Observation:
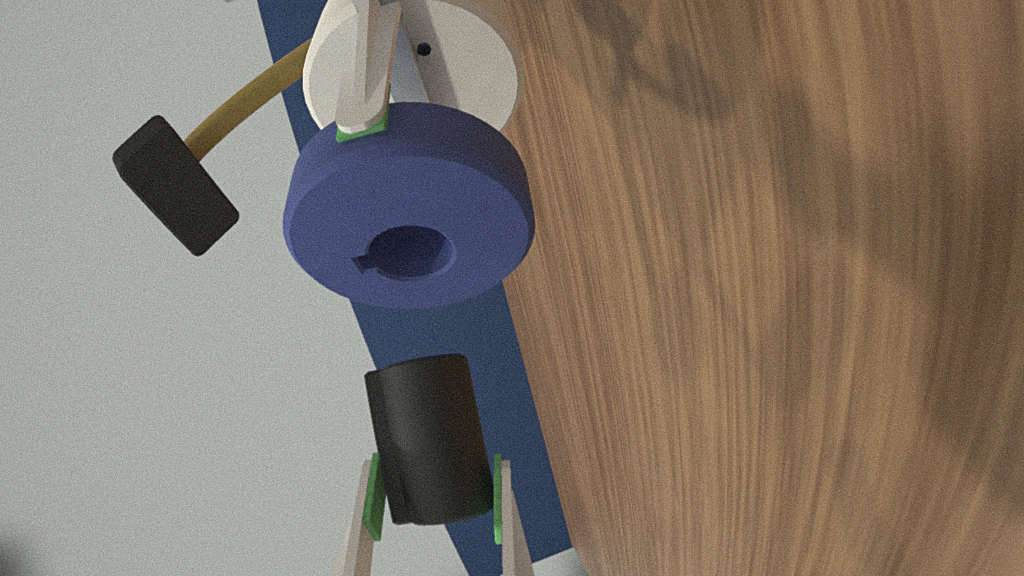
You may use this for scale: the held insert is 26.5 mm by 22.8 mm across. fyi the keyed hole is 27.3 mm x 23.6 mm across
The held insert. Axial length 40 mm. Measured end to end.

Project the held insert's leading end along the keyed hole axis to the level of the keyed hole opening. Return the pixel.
(420, 265)

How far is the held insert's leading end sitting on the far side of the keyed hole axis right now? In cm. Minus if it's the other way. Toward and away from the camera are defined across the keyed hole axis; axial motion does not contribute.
+0.5

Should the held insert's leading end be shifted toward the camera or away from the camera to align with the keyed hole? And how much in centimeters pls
toward, 0.5 cm

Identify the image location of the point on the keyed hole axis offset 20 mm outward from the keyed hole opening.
(410, 317)

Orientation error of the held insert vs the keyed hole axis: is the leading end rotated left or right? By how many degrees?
left, 9 degrees

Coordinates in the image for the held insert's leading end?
(422, 362)

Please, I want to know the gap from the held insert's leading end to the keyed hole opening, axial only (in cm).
3.0 cm

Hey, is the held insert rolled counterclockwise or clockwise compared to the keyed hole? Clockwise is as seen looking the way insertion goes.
clockwise

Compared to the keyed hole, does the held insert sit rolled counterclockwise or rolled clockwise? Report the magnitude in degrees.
clockwise, 10 degrees

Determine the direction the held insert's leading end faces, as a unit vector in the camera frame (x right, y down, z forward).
[-0.20, -0.95, 0.24]

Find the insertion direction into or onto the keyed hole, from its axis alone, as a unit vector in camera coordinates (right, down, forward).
[-0.09, -0.82, 0.56]

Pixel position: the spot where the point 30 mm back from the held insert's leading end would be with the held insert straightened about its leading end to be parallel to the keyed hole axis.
(427, 477)

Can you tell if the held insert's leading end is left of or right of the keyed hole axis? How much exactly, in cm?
right, 0.3 cm

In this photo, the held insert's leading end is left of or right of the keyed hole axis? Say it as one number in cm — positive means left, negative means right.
-0.3

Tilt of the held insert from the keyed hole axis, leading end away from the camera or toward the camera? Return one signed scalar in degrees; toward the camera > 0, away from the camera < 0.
+19

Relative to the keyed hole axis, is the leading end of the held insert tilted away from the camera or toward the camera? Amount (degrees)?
toward, 19 degrees

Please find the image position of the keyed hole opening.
(410, 255)

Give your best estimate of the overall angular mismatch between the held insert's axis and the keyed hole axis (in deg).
21 degrees

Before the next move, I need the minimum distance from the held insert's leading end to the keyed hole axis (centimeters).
0.6 cm
